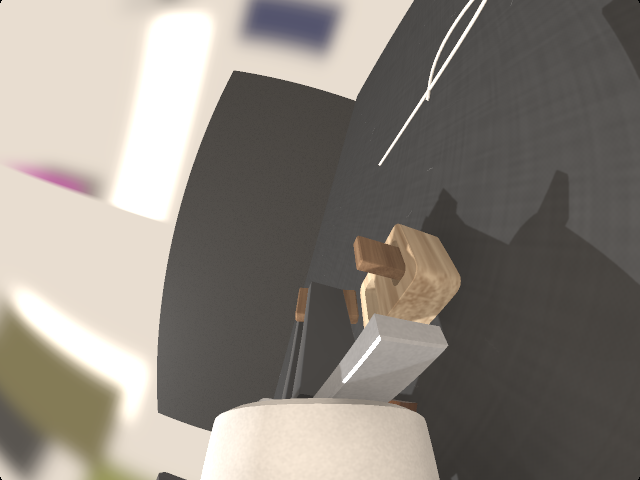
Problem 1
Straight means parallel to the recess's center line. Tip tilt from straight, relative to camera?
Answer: 11.2° toward the camera.
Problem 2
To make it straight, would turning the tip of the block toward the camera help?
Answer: No
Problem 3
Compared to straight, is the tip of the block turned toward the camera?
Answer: Yes
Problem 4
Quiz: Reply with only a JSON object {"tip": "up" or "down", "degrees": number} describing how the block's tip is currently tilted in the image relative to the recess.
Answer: {"tip": "up", "degrees": 10.7}
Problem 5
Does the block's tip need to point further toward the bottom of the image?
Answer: Yes
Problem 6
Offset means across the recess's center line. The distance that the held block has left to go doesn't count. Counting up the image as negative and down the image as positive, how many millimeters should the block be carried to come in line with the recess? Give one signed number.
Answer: -5 mm
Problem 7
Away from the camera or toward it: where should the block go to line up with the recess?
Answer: Away from it
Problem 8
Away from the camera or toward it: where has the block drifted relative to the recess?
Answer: Toward it
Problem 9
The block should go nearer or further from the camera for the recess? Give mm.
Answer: Further, 9 mm.
